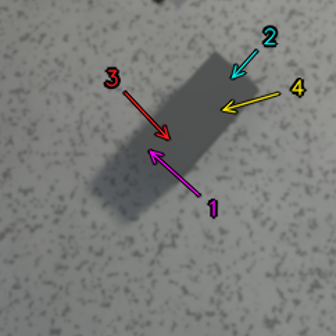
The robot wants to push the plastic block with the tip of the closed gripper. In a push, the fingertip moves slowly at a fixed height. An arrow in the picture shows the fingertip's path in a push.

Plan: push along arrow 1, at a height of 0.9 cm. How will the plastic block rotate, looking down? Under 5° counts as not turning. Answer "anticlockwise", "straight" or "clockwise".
clockwise
